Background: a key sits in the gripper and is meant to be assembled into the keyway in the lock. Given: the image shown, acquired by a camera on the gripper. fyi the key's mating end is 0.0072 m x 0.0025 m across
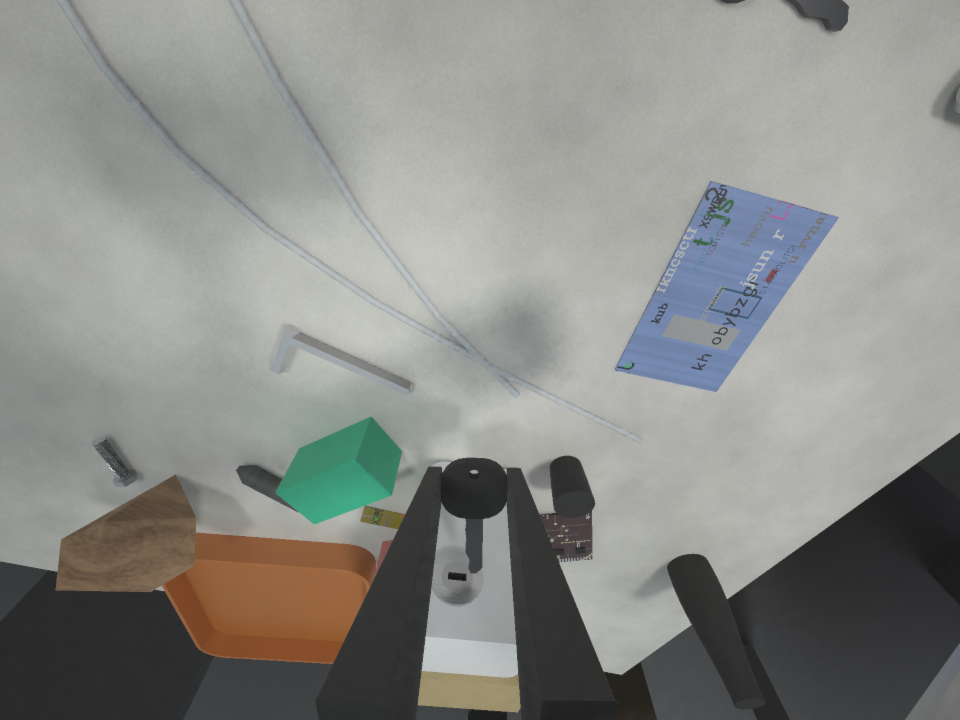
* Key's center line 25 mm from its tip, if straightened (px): [484, 534]
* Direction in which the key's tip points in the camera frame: [-0.01, 0.95, 0.32]

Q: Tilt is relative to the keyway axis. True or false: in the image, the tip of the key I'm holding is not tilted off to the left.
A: True

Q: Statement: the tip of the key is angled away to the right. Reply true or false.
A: true
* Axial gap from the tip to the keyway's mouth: 7 mm
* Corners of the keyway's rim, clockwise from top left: [448, 571], [466, 573], [466, 581], [447, 579]
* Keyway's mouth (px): [457, 576]
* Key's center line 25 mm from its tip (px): [473, 521]
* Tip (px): [473, 571]

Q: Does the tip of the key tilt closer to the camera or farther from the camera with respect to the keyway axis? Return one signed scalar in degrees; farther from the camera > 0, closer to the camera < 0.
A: -11

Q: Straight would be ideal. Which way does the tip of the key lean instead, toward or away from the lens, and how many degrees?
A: Toward the lens, 11°
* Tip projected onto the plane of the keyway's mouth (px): [470, 579]
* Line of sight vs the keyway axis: 30°
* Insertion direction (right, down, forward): [-0.17, 0.83, 0.53]
